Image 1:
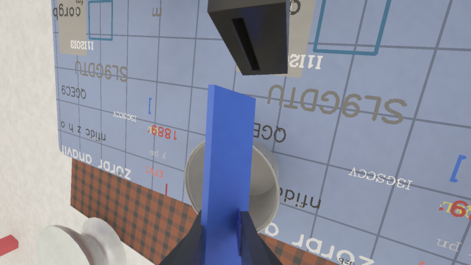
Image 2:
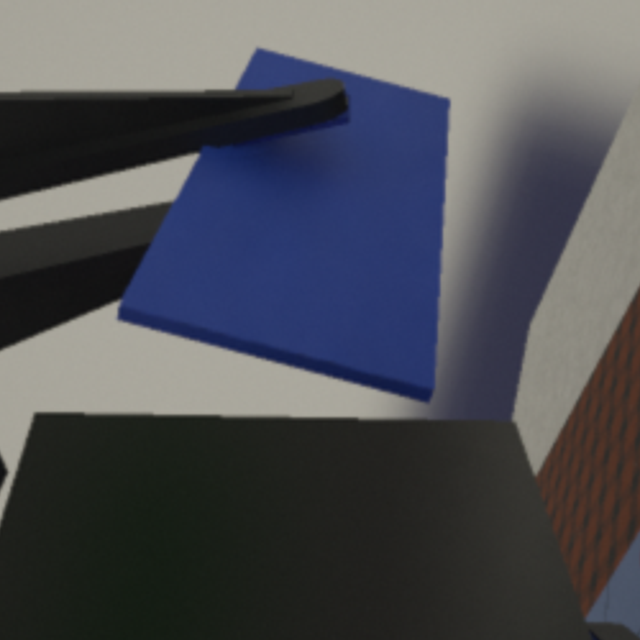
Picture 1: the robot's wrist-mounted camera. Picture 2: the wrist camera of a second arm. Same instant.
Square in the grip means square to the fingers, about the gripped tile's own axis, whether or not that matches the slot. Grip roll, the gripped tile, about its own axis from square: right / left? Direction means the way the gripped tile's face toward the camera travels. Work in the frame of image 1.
Left
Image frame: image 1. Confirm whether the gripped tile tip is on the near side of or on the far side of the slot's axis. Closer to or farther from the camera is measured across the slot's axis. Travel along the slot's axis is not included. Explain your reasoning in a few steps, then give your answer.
Image 1: tip at (236, 92), slot at (248, 51)
Image 2: tip at (274, 355), slot at (275, 474)
Let g be the gap along the axis, d the offset away from image 1's camera, and s the offset to the right in image 1
s ≈ -3.7 mm
In image 1 it looks 15.3 mm out along the axis: 0.89 g + 0.46 d + 0.01 s = 15.3
In image 2 it looks 0.1 mm across the axis (right is positive): 0.98 d + 0.18 s = 0.1
Solving: g = 16.8 mm, d = 0.8 mm
Answer: Far side
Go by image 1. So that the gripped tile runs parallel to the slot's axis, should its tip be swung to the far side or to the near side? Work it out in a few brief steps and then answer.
If it were straight, the gripped tile would be seen about 73° from end-on
It's seen about 83° from end-on
Its back end leans 83 - 73 = 10° to the far side, so its tip points to the near side
Answer: Far side
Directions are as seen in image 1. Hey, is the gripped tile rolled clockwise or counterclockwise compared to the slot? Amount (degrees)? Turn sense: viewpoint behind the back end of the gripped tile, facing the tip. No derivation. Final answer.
Counterclockwise, 10°
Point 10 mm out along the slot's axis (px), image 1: (247, 75)
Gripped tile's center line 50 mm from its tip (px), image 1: (229, 216)
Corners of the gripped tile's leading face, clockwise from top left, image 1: (208, 84), (214, 84), (255, 98), (251, 98)
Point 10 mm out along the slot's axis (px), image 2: (274, 416)
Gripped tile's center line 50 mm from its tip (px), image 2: (326, 170)
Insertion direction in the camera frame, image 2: [0.04, 0.48, -0.88]
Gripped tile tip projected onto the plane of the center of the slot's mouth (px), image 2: (276, 446)
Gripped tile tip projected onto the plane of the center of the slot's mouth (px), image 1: (239, 52)
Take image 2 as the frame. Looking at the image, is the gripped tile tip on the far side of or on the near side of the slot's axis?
Near side
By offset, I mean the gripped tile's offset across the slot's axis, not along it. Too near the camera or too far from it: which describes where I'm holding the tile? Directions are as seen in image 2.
Too near the camera.
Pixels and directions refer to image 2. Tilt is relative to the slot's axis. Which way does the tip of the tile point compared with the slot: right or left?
Left
